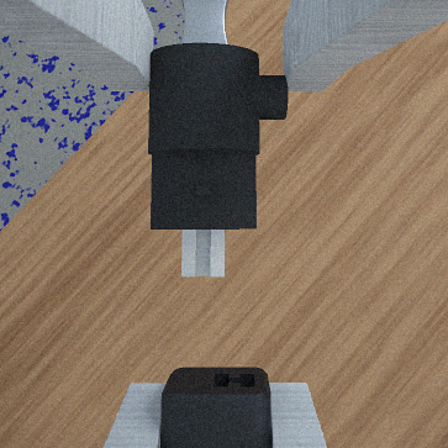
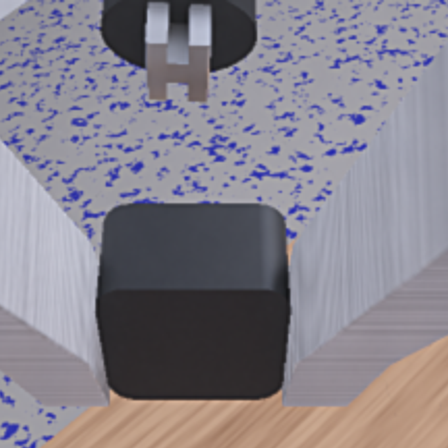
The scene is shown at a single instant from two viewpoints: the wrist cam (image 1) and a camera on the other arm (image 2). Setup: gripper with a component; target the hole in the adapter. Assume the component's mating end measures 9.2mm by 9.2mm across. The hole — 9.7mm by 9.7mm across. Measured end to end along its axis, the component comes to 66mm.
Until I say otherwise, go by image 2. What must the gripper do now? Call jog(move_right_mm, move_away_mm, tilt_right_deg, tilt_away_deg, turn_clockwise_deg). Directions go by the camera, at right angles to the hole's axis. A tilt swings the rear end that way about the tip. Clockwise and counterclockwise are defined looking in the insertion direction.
jog(6.9, 11.2, 0, -1, 3)
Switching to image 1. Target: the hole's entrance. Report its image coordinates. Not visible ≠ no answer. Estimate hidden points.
(234, 380)
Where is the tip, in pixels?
(203, 275)
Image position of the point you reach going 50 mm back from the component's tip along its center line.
(204, 57)
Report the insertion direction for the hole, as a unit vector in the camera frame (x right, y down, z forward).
[0.00, 0.99, -0.13]
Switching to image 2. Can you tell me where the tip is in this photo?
(177, 73)
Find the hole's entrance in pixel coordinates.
(223, 259)
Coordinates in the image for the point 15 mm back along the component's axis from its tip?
(179, 15)
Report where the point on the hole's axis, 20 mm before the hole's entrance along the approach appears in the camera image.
(222, 165)
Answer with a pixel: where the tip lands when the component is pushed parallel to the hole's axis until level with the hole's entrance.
(173, 194)
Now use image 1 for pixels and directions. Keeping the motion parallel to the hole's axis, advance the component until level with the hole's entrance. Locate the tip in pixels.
(202, 397)
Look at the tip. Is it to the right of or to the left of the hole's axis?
left
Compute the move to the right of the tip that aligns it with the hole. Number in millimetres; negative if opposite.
7
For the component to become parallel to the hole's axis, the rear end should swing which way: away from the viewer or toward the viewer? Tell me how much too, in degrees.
toward, 1 degree
